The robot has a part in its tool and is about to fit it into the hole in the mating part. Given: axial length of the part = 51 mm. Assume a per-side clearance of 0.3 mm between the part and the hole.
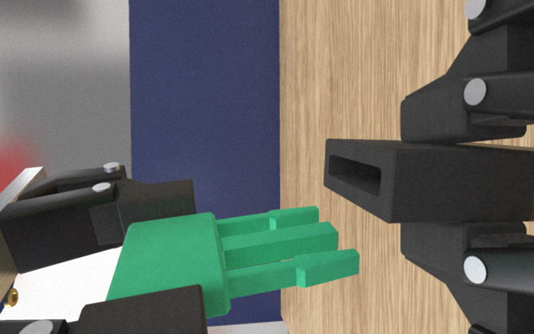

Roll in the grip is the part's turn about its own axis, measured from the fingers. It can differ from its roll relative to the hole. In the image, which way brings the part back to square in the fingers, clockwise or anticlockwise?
clockwise
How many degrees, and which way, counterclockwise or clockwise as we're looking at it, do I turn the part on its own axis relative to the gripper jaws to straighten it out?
6 degrees clockwise
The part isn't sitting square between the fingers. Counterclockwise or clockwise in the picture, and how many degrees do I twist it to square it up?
Clockwise, 6°
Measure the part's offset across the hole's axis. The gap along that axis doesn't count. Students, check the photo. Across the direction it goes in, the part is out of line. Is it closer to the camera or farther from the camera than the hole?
Farther
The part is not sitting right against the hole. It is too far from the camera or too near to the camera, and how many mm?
Too far from the camera, by 7.6 mm.
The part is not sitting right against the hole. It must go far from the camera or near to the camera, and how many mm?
Near to the camera, by 7.6 mm.
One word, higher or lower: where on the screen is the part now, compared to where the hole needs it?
lower
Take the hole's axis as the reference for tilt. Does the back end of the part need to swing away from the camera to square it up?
Yes
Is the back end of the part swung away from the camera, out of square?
No
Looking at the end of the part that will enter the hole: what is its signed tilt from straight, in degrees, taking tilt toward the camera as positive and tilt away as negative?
-2°
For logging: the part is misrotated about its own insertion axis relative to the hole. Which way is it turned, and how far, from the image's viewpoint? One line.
clockwise 10 degrees
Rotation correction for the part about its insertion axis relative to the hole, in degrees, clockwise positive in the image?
-10
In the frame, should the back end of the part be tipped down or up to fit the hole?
up
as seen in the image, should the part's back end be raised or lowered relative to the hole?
it should be raised.
